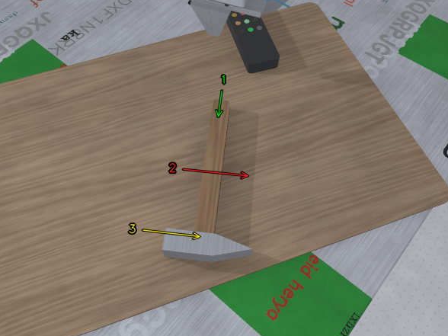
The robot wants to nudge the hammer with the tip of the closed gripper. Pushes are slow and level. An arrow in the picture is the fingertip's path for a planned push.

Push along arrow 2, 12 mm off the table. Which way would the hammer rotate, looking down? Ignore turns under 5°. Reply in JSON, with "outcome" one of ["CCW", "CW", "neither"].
{"outcome": "CW"}

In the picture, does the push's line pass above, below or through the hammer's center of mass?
Above it

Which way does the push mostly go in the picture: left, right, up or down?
right
